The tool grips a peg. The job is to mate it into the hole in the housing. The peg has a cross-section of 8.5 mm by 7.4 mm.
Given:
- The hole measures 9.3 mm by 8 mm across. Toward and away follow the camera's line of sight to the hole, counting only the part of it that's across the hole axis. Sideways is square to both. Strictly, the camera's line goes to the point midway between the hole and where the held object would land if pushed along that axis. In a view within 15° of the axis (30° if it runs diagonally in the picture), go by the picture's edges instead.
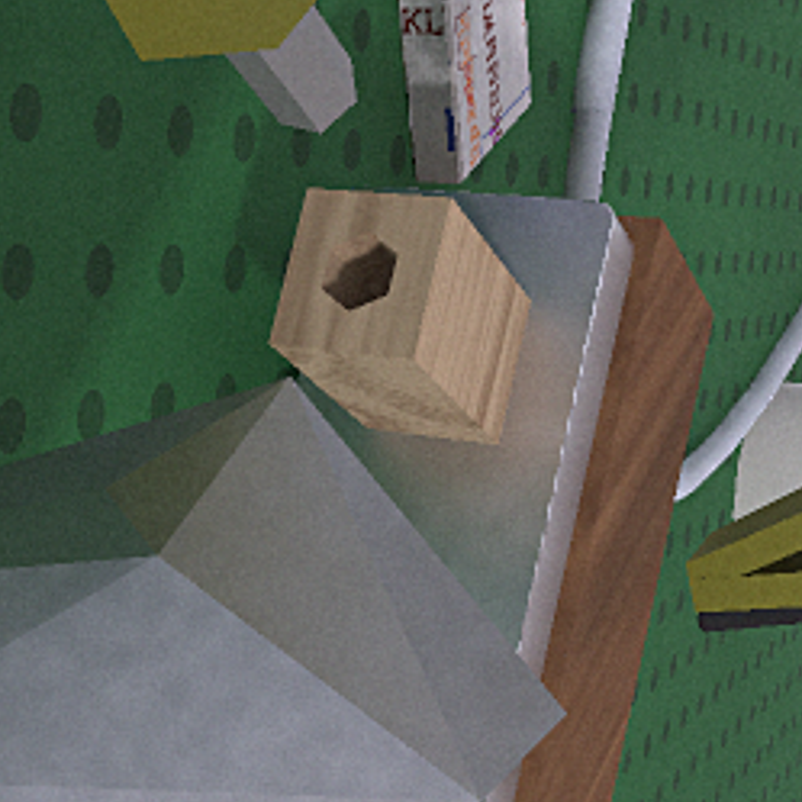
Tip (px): (315, 91)
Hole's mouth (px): (359, 271)
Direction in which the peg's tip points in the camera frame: [0.39, 0.25, 0.88]
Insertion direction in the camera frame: [0.43, 0.26, 0.86]
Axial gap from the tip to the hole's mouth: 34.9 mm
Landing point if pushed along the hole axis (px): (436, 238)
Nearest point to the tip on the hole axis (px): (227, 132)
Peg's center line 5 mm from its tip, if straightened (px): (294, 66)
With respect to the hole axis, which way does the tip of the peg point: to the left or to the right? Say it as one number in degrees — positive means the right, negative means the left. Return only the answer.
-1
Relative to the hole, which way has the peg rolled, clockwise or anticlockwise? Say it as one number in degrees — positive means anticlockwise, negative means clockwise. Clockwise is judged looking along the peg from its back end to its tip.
21
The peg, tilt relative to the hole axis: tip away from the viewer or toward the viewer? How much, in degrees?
Away, 2°
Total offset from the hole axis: 9.1 mm
